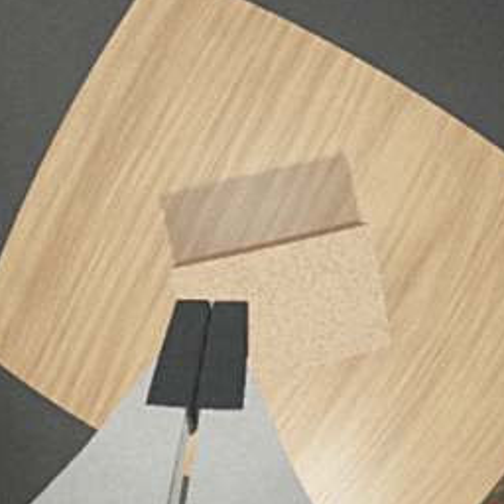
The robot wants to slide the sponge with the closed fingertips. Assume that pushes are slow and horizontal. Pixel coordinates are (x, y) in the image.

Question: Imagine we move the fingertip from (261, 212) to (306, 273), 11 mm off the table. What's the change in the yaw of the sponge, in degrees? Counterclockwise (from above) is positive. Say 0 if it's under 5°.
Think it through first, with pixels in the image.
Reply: In the image, it goes mostly down.
The center of mass is at (282, 304).
The push's line passes right of the center of mass.
Pushing down, right of the center of mass, turns it clockwise.
Answer: -22
